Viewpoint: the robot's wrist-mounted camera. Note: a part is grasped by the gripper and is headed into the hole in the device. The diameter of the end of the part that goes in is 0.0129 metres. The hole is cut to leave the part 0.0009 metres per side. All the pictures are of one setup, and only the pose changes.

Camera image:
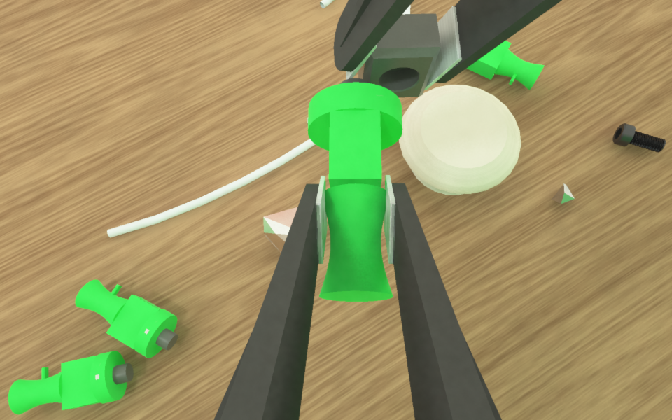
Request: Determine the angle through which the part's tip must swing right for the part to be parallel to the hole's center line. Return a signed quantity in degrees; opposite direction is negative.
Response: -3

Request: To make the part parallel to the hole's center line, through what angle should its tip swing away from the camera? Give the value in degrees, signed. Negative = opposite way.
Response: -2

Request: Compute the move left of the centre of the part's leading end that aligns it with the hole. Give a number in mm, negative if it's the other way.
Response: -16
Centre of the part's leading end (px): (354, 88)

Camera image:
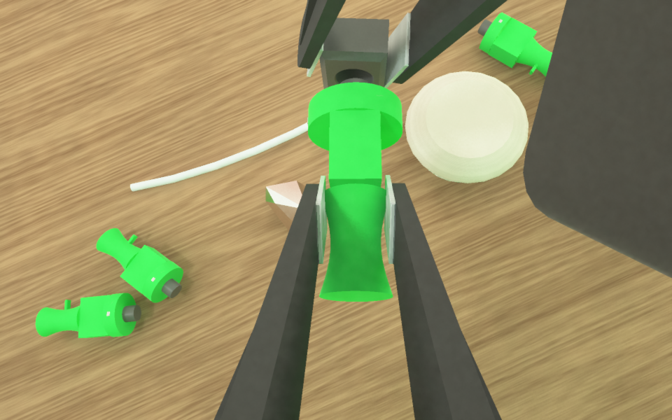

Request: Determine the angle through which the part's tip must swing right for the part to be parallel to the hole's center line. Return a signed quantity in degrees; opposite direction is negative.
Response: 4

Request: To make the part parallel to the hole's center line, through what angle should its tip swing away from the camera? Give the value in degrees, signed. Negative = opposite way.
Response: -6

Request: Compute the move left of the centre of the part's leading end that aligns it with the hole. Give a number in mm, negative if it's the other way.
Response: 0
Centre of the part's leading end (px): (354, 88)
